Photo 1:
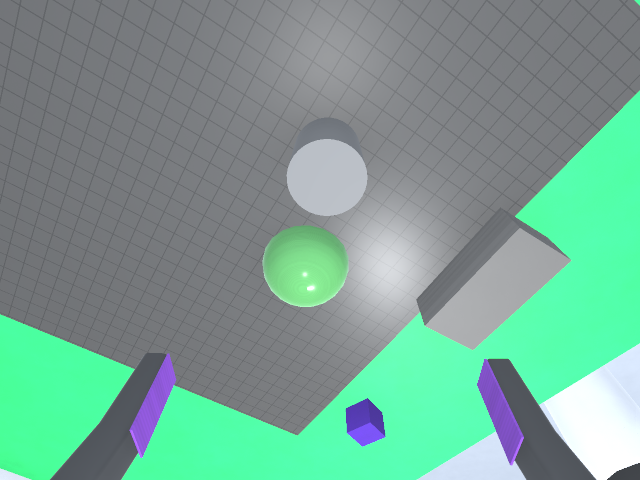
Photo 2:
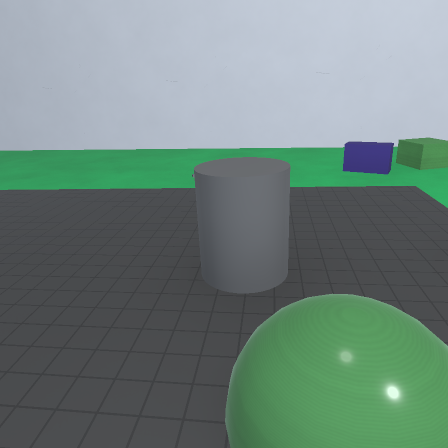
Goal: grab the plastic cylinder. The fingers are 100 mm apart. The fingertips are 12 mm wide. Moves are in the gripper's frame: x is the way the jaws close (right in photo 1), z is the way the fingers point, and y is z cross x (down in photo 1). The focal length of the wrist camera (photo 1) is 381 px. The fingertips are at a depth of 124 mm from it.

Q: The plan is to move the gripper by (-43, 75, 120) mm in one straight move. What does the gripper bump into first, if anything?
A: Nothing

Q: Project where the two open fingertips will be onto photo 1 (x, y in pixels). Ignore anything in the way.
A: (193, 308) and (336, 310)

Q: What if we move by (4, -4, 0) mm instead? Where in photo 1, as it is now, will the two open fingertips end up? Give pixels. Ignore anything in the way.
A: (182, 358) and (494, 363)

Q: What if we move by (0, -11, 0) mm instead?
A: (166, 341) and (487, 346)

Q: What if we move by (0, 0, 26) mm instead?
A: (196, 315) and (457, 318)

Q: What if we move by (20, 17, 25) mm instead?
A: (252, 349) and (501, 352)
